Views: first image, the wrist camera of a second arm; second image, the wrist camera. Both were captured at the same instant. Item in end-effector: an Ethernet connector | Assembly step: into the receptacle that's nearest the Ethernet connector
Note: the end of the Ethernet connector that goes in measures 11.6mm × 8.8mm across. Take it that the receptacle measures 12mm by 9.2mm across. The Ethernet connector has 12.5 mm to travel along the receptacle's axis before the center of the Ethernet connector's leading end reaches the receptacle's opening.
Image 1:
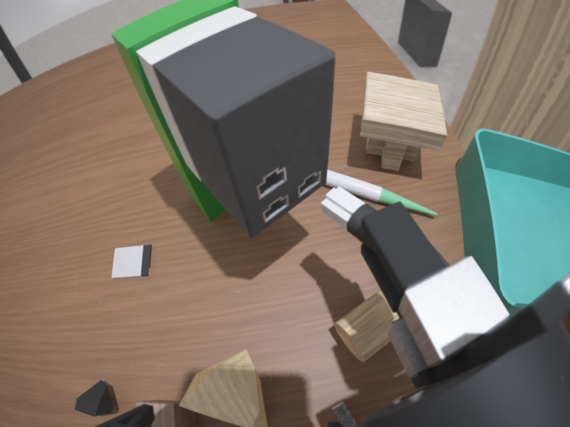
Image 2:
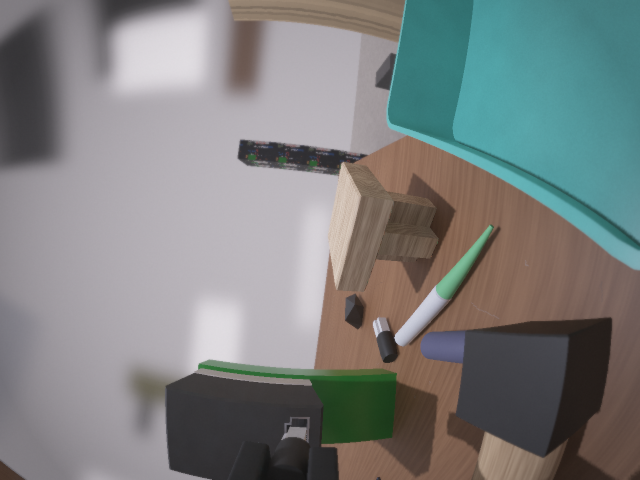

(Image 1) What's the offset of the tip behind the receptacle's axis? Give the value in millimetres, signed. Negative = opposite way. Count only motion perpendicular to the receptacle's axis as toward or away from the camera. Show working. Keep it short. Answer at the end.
Image 1: tip at [330, 199], receptacle at [309, 184]
Image 2: tip at [298, 439], receptacle at [299, 430]
Let g be the gap along the axis, d the offset away from image 1's camera, and s the offset downward in image 1
s ≈ -1.4 mm
In image 1 it looks 11.0 mm out along the axis: 0.91 g + 0.43 d = 11.0
In image 2 it looks -1.2 mm across the axis (right is positive): 0.97 d + 0.23 s = -1.2
Solving: g = 12.5 mm, d = -0.9 mm
=> -0.9
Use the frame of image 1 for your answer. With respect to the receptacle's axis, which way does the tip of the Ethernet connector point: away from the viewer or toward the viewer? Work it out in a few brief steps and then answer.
If it were straight, the Ethernet connector would be seen about 69° from end-on
It's seen about 62° from end-on
Its back end leans 69 - 62 = 7° toward the viewer, so its tip points away from the viewer
=> away
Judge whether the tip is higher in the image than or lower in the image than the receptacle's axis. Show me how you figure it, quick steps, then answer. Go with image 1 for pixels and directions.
Tip at [330, 199], receptacle at [309, 184]
Gap along the axis ≈ 12.5 mm
Pushed straight in, it lands at [311, 181]
Its miss has a component of 3.0 px toward the top of the picture
Scale that way ≈ 2.2 px/mm
Offset = 3.0 / 2.2 = 1.4 mm
=> higher
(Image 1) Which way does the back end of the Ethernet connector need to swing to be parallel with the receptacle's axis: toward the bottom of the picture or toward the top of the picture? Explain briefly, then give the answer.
Tip at [330, 199]
10 mm back along its center line: [347, 210]
If it were straight, that would be at [346, 213]
The difference has a component of 2.8 px toward the top of the picture
At about 2.36 px/mm, that's 2.8 / 2.36 = 1.2 mm
Its back end leans asin(1.2 / 10) = 7° that way, so its tip points toward the bottom of the picture
=> down
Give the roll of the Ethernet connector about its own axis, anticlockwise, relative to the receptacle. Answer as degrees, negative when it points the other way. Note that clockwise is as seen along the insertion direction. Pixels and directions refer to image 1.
2
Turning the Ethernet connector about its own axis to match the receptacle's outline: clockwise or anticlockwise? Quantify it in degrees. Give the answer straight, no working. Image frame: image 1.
clockwise, 2°
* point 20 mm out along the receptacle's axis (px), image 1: [340, 212]
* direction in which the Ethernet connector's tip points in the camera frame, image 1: [-0.66, -0.52, 0.55]
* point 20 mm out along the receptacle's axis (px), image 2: [303, 449]
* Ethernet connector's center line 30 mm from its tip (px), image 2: [288, 472]
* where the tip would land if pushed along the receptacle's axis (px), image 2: [296, 428]
